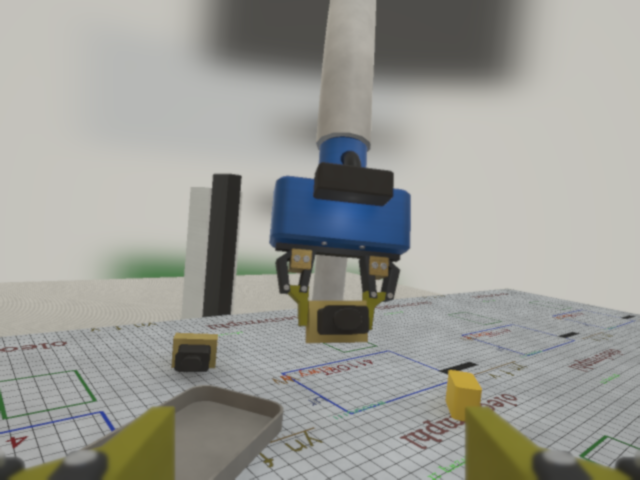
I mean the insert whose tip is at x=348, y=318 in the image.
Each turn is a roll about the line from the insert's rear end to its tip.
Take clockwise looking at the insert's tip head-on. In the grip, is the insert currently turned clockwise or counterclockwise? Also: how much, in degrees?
counterclockwise, 4°
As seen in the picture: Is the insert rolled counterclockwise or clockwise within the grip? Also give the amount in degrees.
counterclockwise, 4°
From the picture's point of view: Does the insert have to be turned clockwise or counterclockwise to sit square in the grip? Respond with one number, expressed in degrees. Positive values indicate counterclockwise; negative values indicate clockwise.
-4
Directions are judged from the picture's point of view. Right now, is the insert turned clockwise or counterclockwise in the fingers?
counterclockwise
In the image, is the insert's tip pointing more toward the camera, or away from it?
toward
